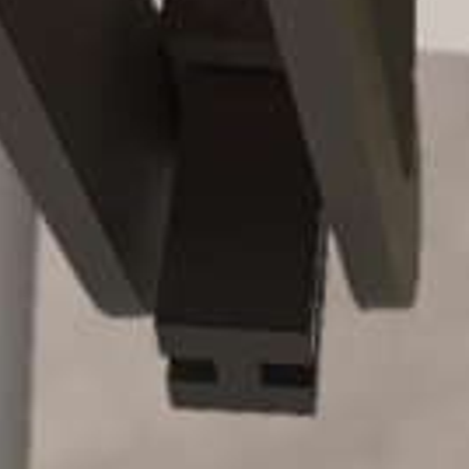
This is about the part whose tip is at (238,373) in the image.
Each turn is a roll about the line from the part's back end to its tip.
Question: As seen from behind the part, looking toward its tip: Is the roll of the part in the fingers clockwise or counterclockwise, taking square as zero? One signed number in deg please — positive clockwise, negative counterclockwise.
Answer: -8.7

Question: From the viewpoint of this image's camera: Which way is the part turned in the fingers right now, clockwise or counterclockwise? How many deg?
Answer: clockwise, 8.7°

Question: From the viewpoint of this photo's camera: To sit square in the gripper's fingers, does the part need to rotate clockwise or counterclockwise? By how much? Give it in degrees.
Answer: counterclockwise, 8.7°
